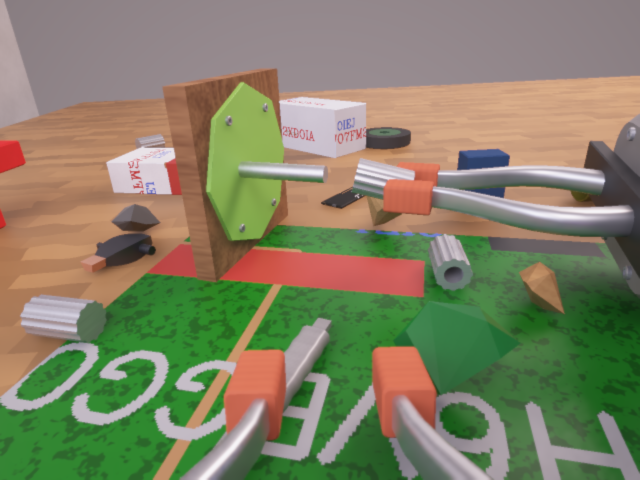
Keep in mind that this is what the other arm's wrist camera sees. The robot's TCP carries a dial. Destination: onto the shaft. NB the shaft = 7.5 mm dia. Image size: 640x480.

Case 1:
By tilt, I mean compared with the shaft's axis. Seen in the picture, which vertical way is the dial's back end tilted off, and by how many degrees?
Down, 10°
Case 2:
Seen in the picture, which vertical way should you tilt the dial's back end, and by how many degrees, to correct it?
Up, 10°
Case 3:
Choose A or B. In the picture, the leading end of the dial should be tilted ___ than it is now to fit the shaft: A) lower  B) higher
A
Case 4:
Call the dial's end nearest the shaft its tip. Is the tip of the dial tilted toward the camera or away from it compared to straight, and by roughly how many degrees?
Toward the camera, 14°
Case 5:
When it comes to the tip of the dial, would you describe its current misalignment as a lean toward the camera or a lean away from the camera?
Toward
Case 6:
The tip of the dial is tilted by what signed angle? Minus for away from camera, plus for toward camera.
+14°
